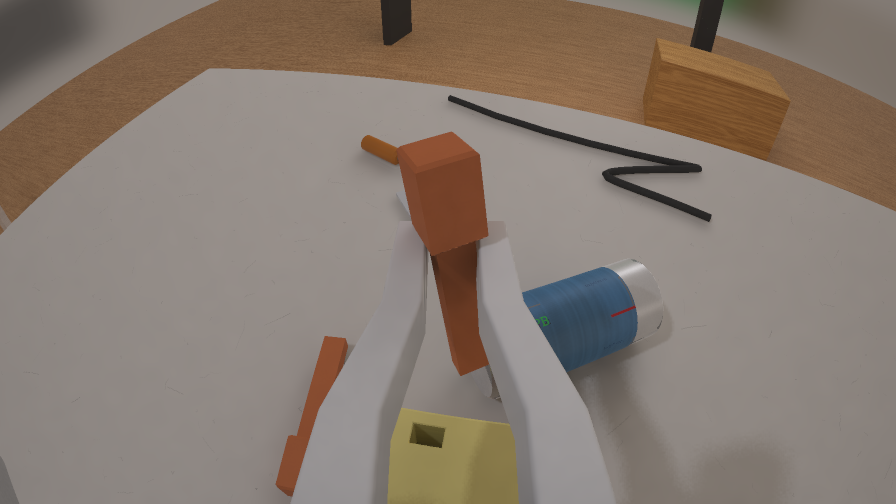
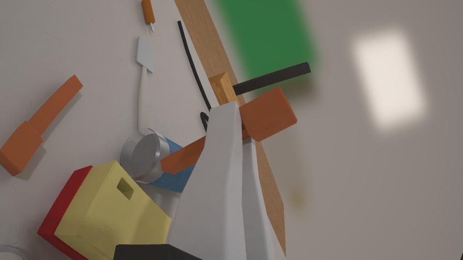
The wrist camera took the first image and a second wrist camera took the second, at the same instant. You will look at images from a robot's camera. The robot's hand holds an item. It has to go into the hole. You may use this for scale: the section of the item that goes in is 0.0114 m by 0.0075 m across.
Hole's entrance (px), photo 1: (427, 435)
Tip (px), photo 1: (471, 363)
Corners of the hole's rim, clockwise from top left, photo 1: (413, 422), (445, 428), (441, 447), (409, 442)
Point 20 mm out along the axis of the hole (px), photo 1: (424, 412)
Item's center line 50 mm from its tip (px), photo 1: (453, 253)
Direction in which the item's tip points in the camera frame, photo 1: [0.14, 0.78, 0.61]
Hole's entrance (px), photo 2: (126, 188)
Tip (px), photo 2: (166, 167)
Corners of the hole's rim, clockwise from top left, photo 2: (122, 176), (134, 190), (129, 200), (116, 187)
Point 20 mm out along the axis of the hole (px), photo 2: (152, 183)
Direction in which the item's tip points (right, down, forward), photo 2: [-0.85, 0.45, 0.27]
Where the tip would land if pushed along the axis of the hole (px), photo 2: (150, 171)
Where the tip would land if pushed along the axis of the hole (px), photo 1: (469, 381)
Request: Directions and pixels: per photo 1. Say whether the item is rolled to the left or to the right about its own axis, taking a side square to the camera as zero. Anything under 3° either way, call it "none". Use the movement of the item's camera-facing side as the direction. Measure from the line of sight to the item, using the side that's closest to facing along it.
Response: Right
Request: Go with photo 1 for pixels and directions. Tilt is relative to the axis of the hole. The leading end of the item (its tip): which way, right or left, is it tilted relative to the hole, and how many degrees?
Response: Right, 8°
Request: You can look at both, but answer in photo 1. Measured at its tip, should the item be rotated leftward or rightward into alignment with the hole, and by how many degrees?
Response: Leftward, 8°
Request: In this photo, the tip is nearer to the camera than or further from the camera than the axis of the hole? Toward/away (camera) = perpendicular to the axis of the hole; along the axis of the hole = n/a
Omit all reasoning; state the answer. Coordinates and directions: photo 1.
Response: Further
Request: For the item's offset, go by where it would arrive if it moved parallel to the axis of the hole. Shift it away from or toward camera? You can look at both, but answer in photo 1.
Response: Toward
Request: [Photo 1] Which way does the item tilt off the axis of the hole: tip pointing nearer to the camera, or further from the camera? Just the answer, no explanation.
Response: Nearer
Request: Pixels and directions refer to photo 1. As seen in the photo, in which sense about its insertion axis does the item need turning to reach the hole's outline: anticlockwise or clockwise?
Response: clockwise
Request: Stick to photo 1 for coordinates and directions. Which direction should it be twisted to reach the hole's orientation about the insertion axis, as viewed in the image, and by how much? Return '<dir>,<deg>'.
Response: clockwise,32
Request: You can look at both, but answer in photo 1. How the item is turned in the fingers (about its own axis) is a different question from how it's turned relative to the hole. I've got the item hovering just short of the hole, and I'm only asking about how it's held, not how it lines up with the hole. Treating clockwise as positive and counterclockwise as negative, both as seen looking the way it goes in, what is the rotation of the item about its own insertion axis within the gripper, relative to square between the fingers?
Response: -22°
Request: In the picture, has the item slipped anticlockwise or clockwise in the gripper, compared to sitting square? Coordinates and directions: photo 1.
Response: anticlockwise
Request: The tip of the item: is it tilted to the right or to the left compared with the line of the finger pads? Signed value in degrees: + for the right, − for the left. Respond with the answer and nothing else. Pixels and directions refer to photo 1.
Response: 8
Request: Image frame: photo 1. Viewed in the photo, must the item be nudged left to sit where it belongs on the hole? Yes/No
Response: Yes
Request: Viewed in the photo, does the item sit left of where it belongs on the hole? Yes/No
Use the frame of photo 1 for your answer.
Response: No
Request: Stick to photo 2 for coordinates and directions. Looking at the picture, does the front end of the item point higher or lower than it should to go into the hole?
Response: lower
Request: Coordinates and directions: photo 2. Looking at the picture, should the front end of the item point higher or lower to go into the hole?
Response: higher
